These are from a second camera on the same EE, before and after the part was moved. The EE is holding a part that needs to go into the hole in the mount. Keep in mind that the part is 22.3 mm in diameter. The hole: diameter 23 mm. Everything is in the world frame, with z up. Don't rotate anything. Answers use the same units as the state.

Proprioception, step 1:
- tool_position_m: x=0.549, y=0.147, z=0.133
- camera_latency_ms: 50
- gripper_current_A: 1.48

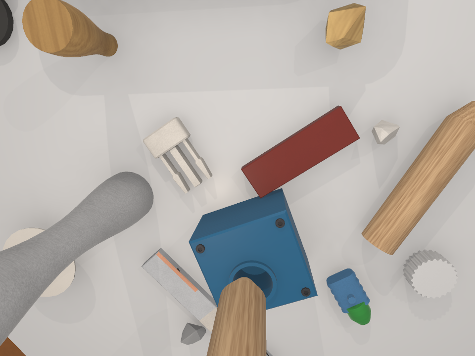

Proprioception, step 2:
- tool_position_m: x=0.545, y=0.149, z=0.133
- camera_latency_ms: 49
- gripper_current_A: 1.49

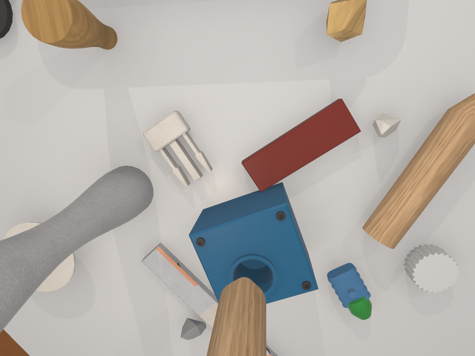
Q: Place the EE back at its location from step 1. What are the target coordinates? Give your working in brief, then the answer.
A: Now at x=0.545, y=0.149, z=0.133
Move by x=0.004, y=-0.002, z=0.000
x: 0.545 + 0.004 = 0.549
y: 0.149 - 0.002 = 0.147
z: 0.133 + 0.000 = 0.133
Answer: x=0.549, y=0.147, z=0.133

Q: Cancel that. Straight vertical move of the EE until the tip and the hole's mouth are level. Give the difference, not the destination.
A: x=0.000, y=0.000, z=-0.014
